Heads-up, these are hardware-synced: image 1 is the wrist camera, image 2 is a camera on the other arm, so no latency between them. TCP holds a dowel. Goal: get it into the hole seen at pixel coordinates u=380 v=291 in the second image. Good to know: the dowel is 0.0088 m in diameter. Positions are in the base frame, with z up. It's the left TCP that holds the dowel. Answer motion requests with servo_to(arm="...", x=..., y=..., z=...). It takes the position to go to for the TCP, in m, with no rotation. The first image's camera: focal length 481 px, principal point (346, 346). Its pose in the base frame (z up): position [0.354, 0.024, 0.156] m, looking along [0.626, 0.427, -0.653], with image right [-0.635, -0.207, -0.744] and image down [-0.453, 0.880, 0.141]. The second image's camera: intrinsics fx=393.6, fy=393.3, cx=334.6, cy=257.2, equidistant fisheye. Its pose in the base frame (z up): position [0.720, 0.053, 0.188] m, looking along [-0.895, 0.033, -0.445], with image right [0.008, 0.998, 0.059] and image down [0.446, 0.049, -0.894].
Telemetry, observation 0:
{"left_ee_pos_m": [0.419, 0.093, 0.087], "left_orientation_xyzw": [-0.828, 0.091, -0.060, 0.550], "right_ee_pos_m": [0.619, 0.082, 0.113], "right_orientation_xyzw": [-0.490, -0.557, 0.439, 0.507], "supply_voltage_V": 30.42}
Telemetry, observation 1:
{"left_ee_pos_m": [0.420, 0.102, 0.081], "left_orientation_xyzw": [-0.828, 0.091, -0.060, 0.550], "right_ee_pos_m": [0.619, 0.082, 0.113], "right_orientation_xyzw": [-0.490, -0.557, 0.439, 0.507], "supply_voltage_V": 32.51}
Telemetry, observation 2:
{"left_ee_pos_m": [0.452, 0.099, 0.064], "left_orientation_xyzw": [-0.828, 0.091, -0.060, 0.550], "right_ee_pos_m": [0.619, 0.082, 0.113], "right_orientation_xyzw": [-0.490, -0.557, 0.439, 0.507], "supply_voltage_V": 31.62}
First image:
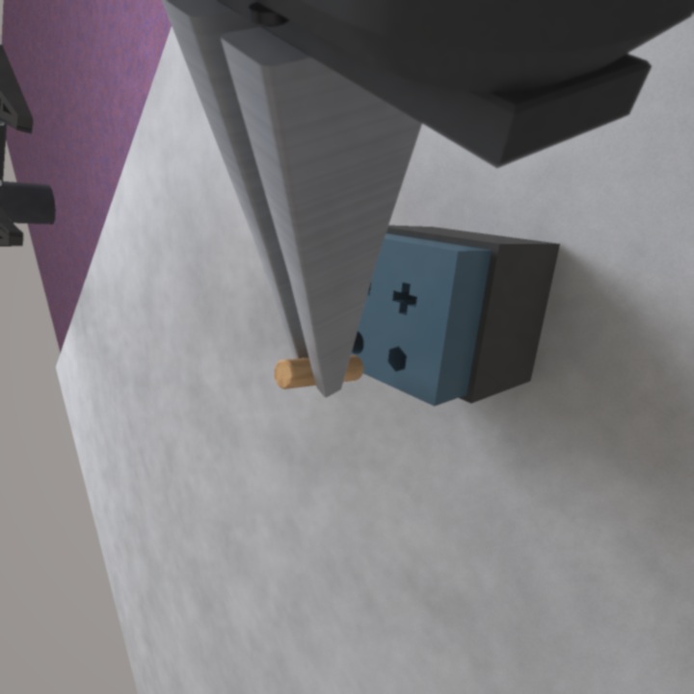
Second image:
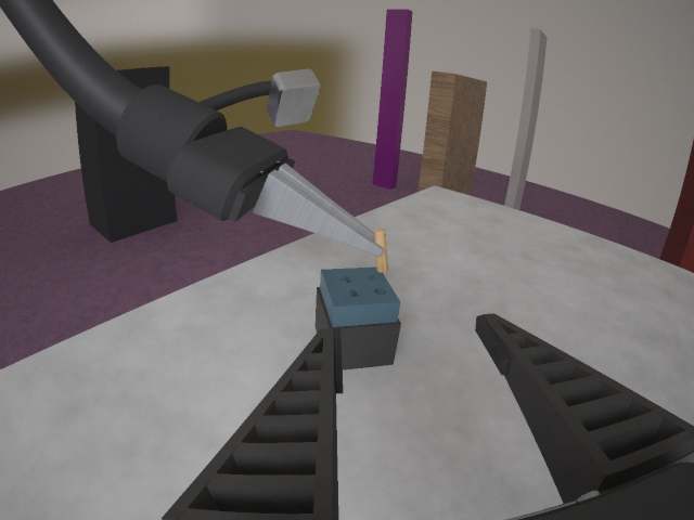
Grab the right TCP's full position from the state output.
[0.619, 0.082, 0.113]
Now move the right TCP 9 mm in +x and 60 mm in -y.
servo_to(arm="right", x=0.628, y=0.022, z=0.113)
